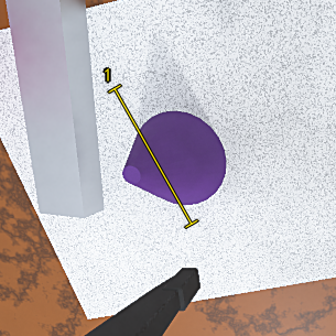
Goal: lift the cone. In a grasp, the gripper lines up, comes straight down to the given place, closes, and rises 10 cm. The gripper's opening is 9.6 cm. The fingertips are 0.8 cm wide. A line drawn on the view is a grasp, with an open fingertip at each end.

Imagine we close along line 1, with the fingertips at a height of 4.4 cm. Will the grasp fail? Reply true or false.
false
